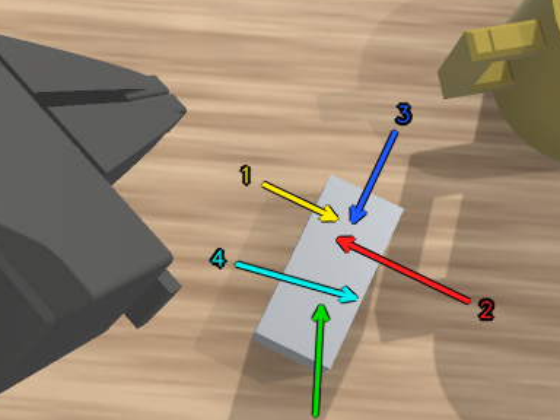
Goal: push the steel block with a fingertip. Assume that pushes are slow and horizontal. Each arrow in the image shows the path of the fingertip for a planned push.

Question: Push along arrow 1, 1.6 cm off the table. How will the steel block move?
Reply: It slides, and turns clockwise by about 20° (seen from above).
